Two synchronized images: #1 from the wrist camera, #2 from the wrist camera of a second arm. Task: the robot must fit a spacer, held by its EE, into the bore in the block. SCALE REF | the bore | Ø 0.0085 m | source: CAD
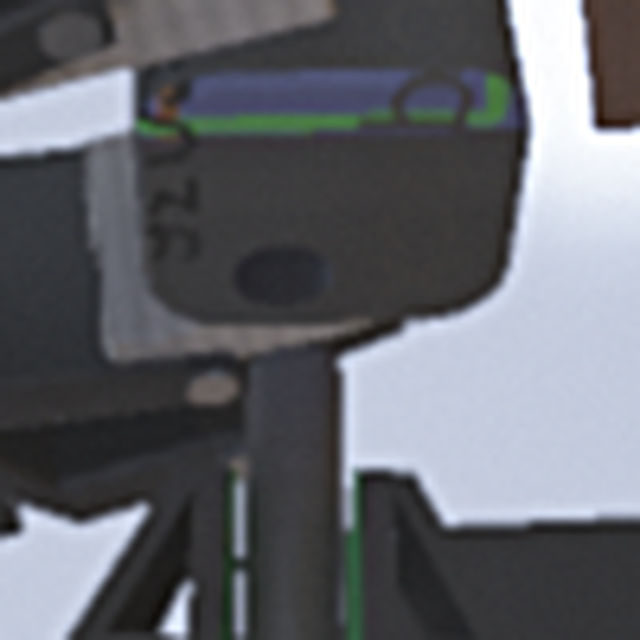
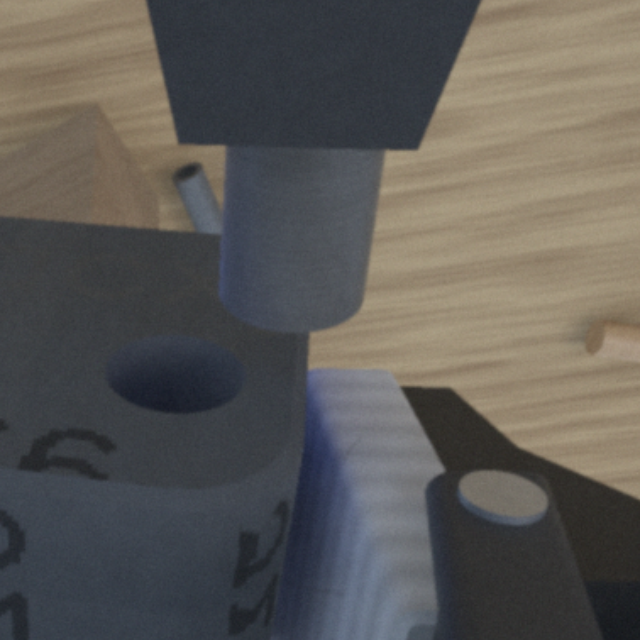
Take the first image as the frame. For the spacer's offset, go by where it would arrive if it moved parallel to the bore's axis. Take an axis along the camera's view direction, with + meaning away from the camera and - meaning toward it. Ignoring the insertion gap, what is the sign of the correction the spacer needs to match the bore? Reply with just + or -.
-

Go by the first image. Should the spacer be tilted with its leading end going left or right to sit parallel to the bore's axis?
left

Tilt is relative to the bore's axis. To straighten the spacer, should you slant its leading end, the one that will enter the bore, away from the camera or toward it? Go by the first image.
toward

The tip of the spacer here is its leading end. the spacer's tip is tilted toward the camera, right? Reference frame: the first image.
no

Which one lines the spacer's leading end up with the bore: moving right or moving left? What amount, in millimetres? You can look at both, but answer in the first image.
0.7 mm left
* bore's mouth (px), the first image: (282,276)
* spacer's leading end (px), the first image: (296,373)
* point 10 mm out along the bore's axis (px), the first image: (288,374)
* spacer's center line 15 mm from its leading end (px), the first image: (293,523)
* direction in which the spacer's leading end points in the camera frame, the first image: [0.03, -0.78, 0.63]
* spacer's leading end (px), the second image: (290,291)
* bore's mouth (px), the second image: (175,372)
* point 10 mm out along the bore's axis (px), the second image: (186,220)
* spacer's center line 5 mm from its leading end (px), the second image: (298,213)
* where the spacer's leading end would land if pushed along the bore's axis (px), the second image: (279,374)
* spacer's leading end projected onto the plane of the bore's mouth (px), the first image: (293,319)
